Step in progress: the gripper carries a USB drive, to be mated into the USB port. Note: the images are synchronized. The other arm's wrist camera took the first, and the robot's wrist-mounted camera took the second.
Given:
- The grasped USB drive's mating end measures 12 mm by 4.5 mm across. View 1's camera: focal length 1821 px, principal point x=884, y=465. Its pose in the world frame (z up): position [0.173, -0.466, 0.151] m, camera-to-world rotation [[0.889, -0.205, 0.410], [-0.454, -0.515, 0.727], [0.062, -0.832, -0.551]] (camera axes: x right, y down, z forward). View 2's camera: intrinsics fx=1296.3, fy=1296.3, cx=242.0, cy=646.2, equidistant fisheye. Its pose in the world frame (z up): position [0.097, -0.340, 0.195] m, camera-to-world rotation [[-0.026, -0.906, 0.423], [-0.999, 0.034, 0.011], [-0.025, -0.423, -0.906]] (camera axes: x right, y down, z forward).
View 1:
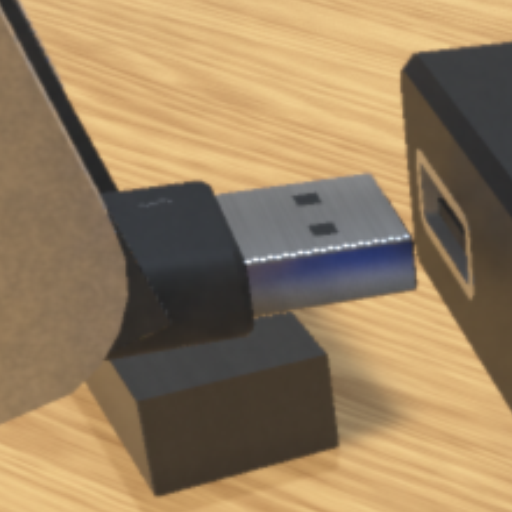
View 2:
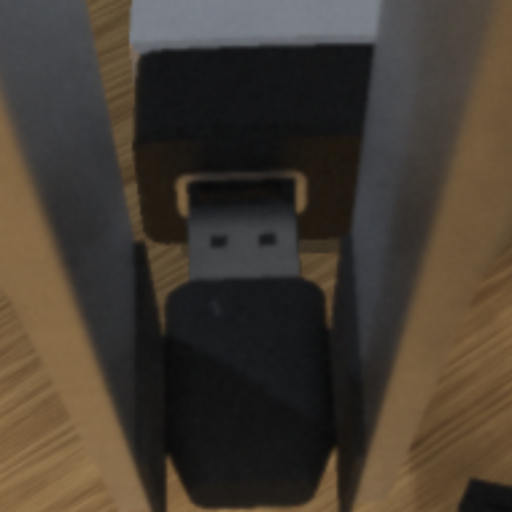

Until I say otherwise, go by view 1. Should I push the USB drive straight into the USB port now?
Yes. It's lined up and straight, so slide it straight in.
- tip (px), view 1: x=395, y=230
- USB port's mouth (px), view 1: x=444, y=222
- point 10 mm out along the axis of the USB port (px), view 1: x=310, y=243
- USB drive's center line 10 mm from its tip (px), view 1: x=258, y=250
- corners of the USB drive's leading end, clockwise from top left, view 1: x=372, y=170, x=414, y=236, x=419, y=292, x=378, y=223
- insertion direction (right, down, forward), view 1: [0.89, -0.21, 0.41]
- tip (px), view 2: x=242, y=217
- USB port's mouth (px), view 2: x=241, y=194
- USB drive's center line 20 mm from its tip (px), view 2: x=247, y=355
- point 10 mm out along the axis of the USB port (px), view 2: x=243, y=257
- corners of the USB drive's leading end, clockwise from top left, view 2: x=187, y=205, x=295, y=202, x=295, y=229, x=190, y=233
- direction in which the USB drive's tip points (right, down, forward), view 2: [-0.03, -0.91, 0.42]
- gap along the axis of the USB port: 3.7 mm
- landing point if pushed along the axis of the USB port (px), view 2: x=241, y=194
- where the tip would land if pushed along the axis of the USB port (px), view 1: x=444, y=222
